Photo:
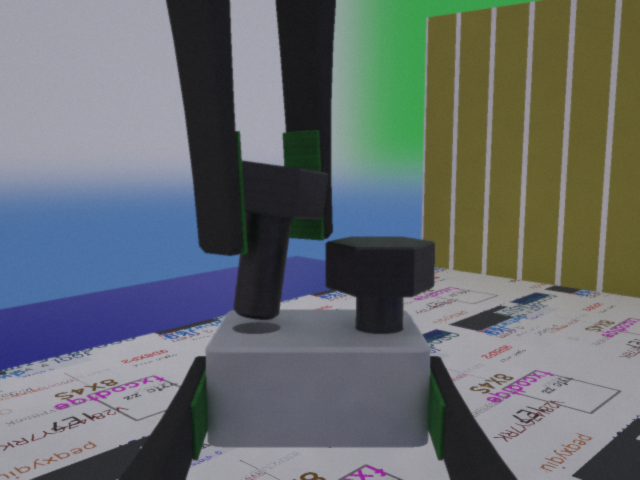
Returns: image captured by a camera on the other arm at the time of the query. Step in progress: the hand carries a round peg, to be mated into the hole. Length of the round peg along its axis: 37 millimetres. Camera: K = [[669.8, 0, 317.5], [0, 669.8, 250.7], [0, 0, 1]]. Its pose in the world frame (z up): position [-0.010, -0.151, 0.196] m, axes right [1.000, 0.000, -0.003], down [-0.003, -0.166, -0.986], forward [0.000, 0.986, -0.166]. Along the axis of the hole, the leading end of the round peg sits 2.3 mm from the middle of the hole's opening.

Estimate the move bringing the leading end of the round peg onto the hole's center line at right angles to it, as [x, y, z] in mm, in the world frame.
[0.5, -3.1, 0.1]
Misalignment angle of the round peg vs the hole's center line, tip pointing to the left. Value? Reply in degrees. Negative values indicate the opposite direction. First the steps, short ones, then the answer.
Tip at [255, 315]
30 mm back along its center line: [271, 193]
If it were straight, that would be at [254, 191]
The difference has a component of 17.5 px to the right
At about 4.21 px/mm, that's 17.5 / 4.21 = 4.2 mm
Its back end leans asin(4.2 / 30) = 8° that way, so its tip points to the left
=> 8
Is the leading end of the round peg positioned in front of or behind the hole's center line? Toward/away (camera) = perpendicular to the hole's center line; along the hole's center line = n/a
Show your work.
Tip at [255, 315], hole at [256, 327]
Gap along the axis ≈ 2.3 mm
Pushed straight in, it lands at [255, 324]
Its miss has a component of 3.2 px away from the viewer
Scale that way ≈ 1.0 px/mm
Offset = 3.2 / 1.0 = 3.2 mm
=> behind
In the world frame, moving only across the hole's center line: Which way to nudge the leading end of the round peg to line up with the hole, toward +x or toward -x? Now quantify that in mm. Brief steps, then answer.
Move to the right ≈ 0.2 mm, along [1.00, 0.09, -0.01]
Move away from the viewer ≈ -3.1 mm, along [-0.09, 1.00, -0.03]
x: 0.2 × 1.0 + -3.1 × -0.09 = 0.5 mm
=> +x, 0.5 mm
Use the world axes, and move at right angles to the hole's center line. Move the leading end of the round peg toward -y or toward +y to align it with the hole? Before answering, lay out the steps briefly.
Move to the right ≈ 0.2 mm, along [1.00, 0.09, -0.01]
Move away from the viewer ≈ -3.1 mm, along [-0.09, 1.00, -0.03]
y: 0.2 × 0.09 + -3.1 × 1.0 = -3.1 mm
=> -y
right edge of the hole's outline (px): [280, 327]
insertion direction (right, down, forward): [0.00, 0.99, 0.13]
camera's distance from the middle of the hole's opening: 16.2 cm
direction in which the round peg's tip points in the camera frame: [-0.14, 0.99, 0.10]
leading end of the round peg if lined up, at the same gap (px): [256, 318]
